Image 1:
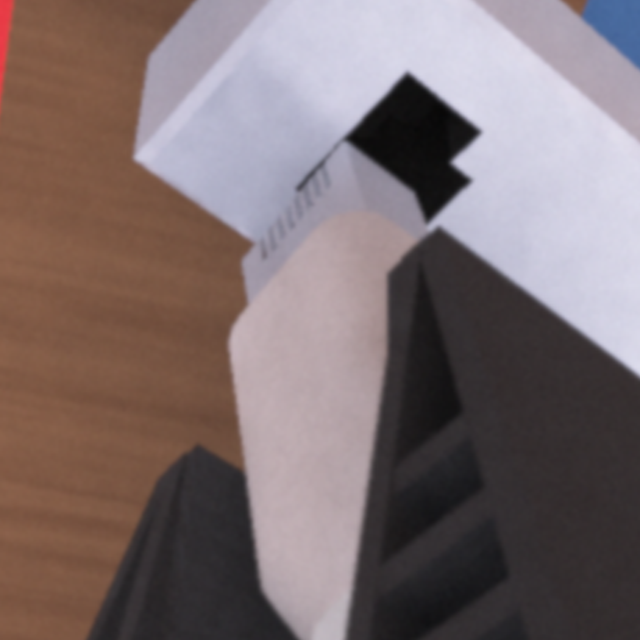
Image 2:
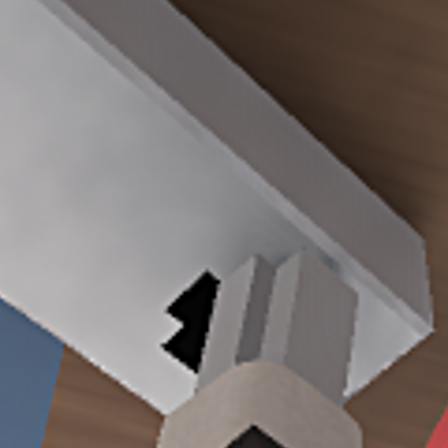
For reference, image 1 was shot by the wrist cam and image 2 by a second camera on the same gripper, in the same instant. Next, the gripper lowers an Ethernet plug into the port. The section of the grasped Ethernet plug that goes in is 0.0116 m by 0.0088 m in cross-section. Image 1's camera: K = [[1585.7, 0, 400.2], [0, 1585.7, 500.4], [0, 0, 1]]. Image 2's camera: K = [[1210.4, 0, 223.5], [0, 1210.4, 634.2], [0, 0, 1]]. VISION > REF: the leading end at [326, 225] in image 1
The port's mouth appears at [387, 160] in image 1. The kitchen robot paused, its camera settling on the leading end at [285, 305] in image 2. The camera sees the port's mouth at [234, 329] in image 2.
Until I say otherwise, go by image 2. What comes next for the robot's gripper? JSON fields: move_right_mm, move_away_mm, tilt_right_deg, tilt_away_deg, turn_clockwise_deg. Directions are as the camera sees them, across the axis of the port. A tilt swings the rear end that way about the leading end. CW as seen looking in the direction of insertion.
{"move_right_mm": -4.5, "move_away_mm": 4.1, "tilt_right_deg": 6, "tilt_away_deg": -8, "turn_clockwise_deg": 0}
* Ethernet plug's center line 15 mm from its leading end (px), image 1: [353, 323]
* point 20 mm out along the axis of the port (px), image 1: [399, 327]
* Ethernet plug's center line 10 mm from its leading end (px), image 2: [270, 386]
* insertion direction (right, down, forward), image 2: [0.04, -0.75, 0.66]
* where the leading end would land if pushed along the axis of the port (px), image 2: [285, 291]
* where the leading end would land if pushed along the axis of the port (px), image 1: [326, 210]
